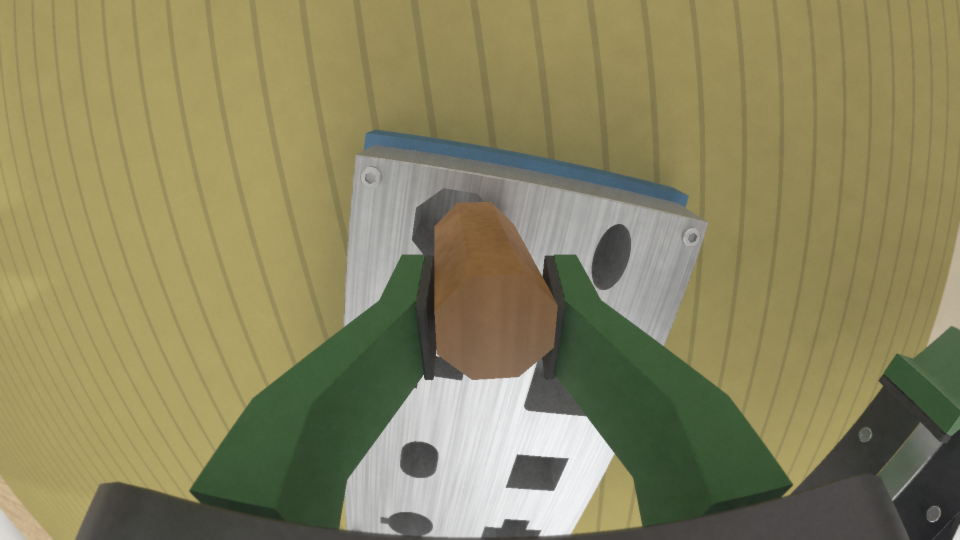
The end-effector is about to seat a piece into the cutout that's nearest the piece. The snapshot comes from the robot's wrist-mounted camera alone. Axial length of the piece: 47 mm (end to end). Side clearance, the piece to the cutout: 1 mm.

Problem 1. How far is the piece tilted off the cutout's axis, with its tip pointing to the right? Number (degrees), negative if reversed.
-5
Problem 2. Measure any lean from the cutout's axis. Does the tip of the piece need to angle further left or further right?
Further right
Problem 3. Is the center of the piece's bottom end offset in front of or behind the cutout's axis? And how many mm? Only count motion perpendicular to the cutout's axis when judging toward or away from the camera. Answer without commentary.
Behind, 0.5 mm
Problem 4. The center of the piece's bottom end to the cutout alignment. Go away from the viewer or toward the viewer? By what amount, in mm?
Toward, 0.5 mm
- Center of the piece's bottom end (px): [474, 240]
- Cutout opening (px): [454, 230]
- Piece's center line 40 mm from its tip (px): [492, 311]
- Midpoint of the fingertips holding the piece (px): [488, 292]
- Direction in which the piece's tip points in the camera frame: [-0.09, -0.40, 0.91]
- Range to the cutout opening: 12.5 cm
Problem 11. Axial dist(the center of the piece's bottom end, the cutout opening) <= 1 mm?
No
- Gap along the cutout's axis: 5.5 mm
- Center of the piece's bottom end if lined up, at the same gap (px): [453, 236]
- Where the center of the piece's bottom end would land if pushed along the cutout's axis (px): [474, 234]
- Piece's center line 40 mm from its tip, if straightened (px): [473, 308]
